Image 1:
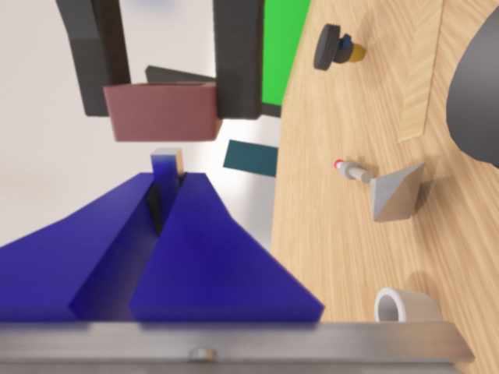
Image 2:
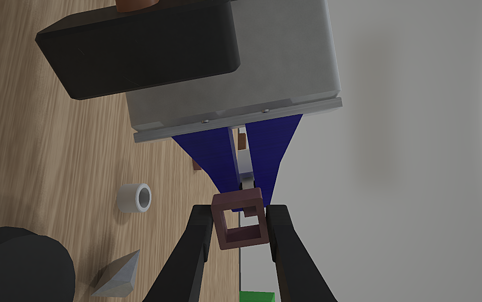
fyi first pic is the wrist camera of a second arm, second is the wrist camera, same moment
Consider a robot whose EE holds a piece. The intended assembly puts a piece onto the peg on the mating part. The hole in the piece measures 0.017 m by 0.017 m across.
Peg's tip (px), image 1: [166, 150]
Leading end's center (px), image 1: [177, 131]
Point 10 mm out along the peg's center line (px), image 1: [162, 116]
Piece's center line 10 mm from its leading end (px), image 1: [173, 93]
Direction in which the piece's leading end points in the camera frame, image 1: [0.00, 0.92, 0.40]
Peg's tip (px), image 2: [250, 210]
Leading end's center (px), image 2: [240, 212]
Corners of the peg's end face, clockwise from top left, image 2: [242, 205], [256, 203], [258, 215], [244, 217]
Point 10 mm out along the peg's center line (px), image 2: [250, 219]
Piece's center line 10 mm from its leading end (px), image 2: [240, 222]
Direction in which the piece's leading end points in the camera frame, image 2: [0.00, -0.27, 0.96]
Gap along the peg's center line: 7 mm
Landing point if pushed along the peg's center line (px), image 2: [240, 206]
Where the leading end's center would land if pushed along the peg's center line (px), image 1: [179, 154]
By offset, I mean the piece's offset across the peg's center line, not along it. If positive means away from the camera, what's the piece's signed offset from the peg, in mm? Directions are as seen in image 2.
-3 mm
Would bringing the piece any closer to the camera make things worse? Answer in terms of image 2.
Yes
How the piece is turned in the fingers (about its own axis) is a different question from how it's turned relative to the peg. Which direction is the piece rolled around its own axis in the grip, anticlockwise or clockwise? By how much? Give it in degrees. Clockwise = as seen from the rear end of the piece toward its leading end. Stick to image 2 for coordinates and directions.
10° anticlockwise
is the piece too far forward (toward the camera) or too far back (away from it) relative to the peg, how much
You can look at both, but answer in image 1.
too far forward, 5 mm
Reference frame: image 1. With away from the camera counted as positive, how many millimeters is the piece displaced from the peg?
-5 mm
